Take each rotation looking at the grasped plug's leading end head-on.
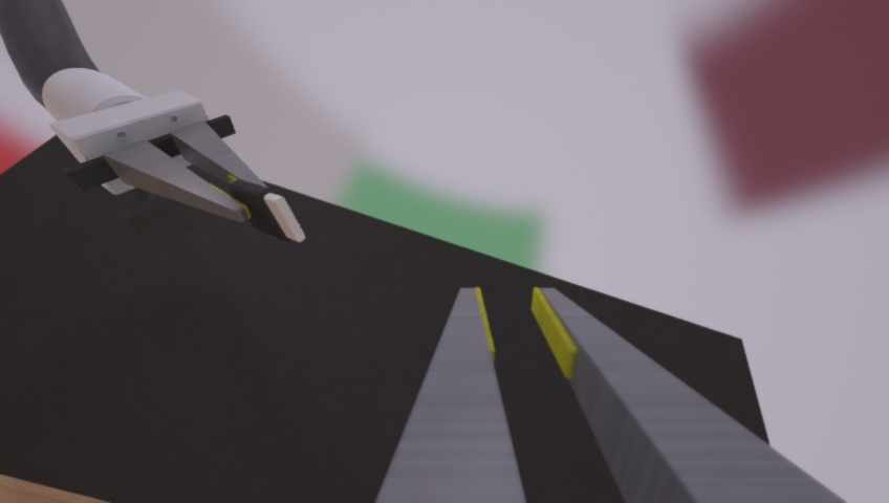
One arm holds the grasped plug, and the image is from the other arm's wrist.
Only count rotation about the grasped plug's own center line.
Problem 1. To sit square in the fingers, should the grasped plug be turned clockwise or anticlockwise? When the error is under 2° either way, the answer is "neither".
Clockwise

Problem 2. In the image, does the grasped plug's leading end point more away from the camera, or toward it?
Toward
